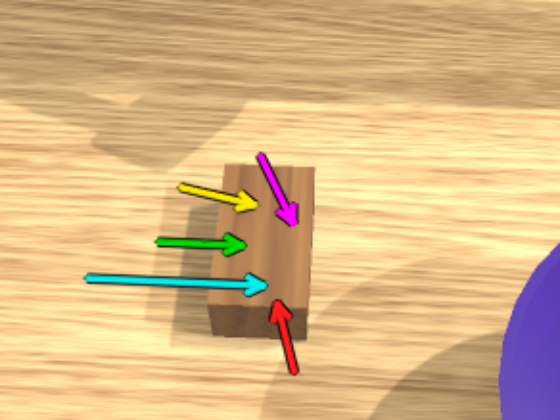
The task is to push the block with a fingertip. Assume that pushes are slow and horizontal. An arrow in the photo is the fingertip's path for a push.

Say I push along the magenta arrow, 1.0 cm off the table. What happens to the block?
It slides, and turns clockwise by about 20° (seen from above).
